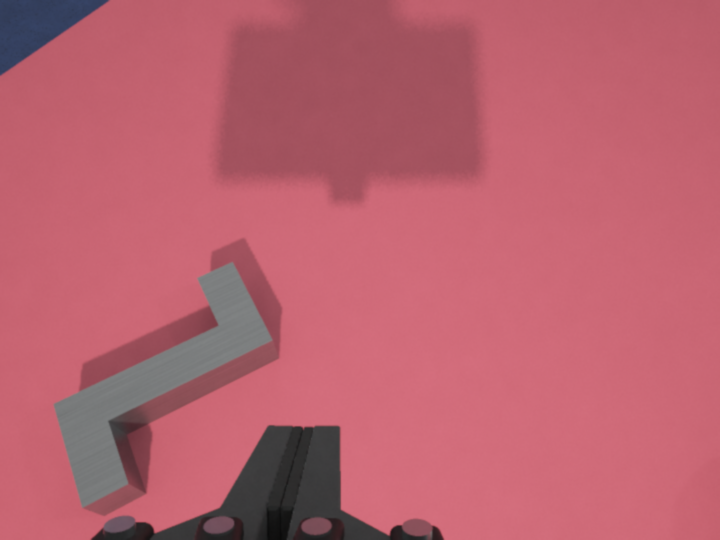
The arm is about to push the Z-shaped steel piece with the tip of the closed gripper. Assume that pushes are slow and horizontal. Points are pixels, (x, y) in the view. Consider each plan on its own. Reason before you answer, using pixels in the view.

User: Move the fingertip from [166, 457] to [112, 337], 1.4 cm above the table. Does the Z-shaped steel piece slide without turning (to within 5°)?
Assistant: Center of mass: [173, 379]
Looking along the push, its line passes 1.7 cm left of the center of mass.
Pushing on the left turns it clockwise.
Answer: No

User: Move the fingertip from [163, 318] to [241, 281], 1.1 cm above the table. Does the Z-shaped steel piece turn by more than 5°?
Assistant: Center of mass: [173, 379]
Looking along the push, its line passes 3.6 cm left of the center of mass.
Pushing on the left turns it clockwise.
Answer: Yes
